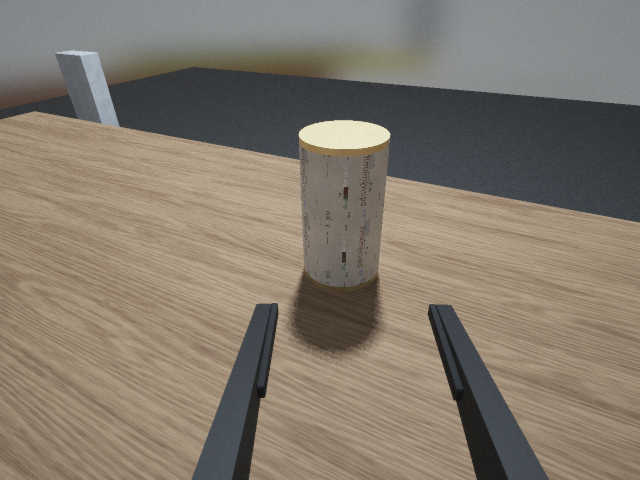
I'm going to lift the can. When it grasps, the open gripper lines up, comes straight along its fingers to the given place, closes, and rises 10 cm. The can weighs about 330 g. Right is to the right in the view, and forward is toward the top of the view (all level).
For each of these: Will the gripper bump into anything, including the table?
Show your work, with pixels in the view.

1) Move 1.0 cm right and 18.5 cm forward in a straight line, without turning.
Path of the gripper's tip: (352, 308) to (348, 150)
Height above the table: 9.8 cm to 9.8 cm
After 14.0 cm, a finger hits the can at (305, 176).
Answer: Yes
